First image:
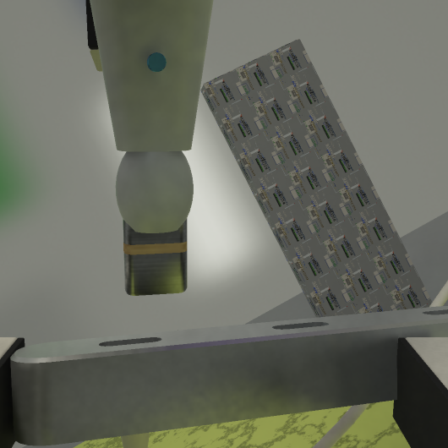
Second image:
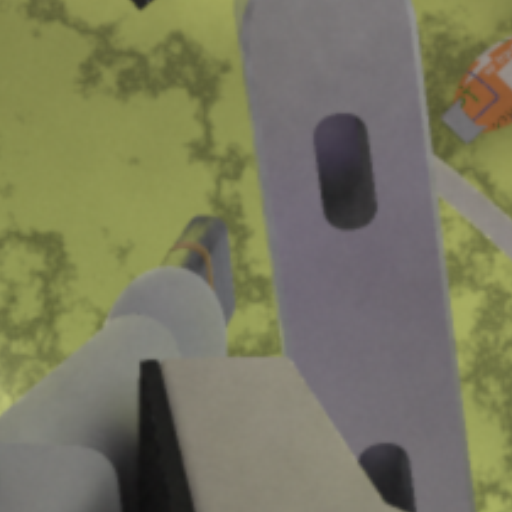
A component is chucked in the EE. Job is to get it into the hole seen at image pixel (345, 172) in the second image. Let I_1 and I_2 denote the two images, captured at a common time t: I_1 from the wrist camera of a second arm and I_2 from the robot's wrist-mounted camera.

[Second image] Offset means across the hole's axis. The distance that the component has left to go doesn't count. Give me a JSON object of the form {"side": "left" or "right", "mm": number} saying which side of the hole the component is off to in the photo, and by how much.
{"side": "left", "mm": 15.6}
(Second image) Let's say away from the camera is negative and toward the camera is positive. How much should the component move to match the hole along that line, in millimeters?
+2.4 mm
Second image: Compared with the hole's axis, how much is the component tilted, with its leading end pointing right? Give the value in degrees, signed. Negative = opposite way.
15.7
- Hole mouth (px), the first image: (130, 341)
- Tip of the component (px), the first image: (156, 290)
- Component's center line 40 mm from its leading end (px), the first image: (153, 63)
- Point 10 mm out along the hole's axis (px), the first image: (128, 293)
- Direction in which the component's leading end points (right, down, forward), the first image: [-0.01, 0.97, 0.24]
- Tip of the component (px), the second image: (212, 266)
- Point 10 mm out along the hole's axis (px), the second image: (357, 203)
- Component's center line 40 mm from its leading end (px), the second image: (93, 467)
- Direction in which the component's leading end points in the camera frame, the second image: [0.31, -0.23, 0.92]
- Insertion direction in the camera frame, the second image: [0.04, -0.19, 0.98]
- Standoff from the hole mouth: 11.6 mm
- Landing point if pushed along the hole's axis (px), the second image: (207, 227)
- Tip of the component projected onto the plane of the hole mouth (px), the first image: (159, 354)
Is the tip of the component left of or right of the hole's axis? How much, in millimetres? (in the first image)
Right, 5.4 mm
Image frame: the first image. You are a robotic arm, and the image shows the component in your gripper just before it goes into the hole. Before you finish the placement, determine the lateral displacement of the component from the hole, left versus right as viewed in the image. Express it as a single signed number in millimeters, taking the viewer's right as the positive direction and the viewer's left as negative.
+5.4 mm
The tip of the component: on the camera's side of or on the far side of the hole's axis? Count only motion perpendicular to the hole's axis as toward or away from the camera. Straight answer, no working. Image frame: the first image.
Camera's side
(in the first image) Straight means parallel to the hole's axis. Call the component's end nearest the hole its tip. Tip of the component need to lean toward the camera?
Yes
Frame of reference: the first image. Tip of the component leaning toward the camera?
No
